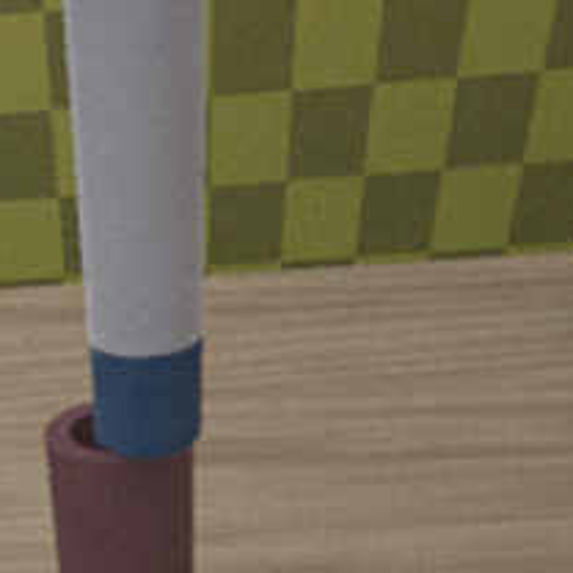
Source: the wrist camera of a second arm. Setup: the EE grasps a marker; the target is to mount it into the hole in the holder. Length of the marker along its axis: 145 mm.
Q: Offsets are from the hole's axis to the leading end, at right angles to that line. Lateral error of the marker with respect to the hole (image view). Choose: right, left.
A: Right

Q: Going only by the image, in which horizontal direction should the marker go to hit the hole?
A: Leftward

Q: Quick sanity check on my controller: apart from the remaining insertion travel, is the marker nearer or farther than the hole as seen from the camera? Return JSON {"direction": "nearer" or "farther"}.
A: {"direction": "nearer"}
